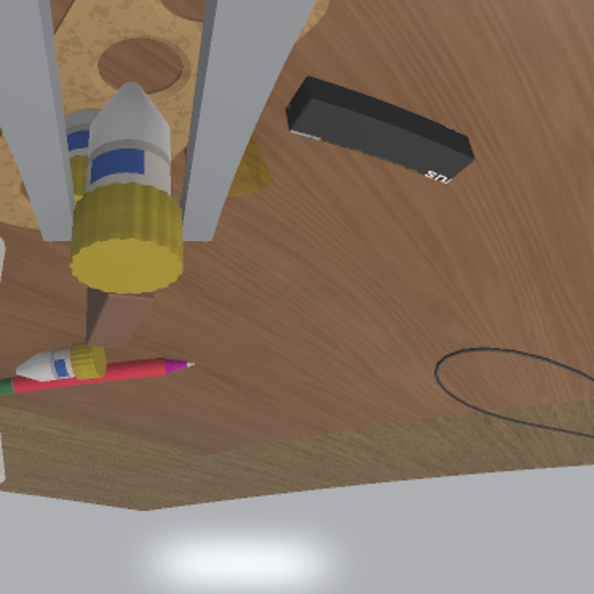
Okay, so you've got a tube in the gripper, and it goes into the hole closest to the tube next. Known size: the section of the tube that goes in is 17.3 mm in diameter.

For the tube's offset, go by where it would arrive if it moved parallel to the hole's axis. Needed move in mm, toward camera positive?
-1.2 mm

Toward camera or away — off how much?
1.2 mm toward the camera.

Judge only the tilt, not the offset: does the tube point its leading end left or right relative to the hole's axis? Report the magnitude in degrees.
Right, 1°

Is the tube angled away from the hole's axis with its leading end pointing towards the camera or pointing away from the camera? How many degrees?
0°

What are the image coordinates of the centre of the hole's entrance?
(140, 70)

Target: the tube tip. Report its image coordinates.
(131, 88)

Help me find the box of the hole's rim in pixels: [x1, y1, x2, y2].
[97, 41, 182, 97]

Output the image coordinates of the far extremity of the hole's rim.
(139, 97)

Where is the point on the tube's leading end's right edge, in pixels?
(140, 88)

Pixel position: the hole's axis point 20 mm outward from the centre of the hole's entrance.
(140, 124)

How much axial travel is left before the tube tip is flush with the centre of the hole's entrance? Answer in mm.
8.2 mm

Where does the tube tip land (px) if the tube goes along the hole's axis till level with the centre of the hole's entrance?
(131, 67)

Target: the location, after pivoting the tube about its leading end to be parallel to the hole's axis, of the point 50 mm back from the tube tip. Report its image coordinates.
(129, 257)
